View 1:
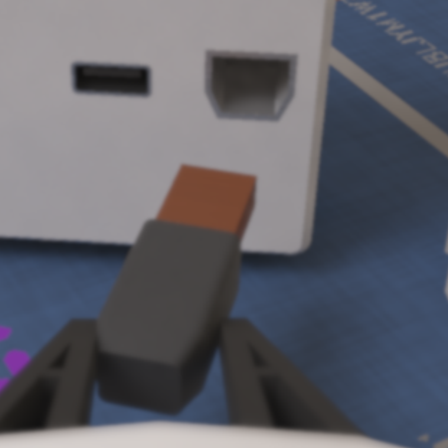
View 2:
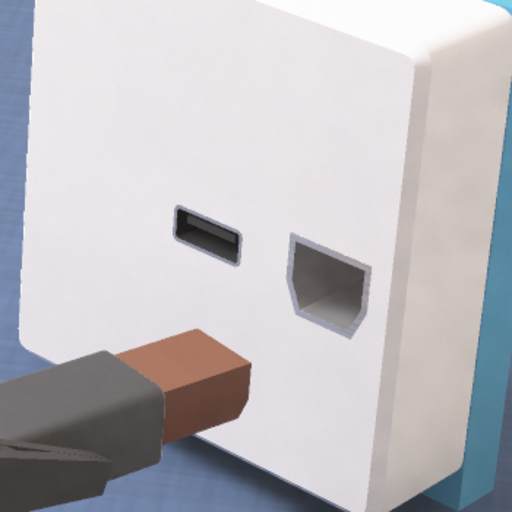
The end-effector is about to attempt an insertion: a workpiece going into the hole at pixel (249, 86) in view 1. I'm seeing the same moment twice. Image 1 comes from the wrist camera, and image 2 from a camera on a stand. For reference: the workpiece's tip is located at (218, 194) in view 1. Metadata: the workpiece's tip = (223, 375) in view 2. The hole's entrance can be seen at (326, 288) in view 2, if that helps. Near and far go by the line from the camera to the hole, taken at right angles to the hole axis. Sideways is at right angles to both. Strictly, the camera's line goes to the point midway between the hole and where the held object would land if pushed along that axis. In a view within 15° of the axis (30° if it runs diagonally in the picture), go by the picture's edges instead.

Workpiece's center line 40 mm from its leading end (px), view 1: (149, 358)
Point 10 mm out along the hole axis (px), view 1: (247, 117)
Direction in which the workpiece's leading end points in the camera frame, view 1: [0.26, -0.65, 0.72]
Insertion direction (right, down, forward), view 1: [0.08, -0.66, 0.74]
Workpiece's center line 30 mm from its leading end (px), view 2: (56, 431)
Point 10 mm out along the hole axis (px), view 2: (284, 308)
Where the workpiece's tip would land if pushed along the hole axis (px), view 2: (301, 336)
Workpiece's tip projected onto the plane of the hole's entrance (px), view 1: (224, 134)
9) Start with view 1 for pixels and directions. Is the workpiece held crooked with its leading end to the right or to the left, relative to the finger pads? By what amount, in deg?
Right, 16 degrees
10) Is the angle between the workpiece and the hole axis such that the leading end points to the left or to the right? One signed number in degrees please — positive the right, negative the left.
10
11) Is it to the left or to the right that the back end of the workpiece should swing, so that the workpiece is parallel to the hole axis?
Right
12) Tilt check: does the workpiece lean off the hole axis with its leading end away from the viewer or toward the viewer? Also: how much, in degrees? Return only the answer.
Toward, 1 degree
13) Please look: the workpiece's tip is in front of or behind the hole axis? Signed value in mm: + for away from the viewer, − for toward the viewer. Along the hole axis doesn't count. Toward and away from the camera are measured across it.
9.7
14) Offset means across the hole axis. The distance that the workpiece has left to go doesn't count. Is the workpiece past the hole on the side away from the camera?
Yes
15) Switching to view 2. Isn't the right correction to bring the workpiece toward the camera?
Yes
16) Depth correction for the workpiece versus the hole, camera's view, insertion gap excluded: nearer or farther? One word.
nearer
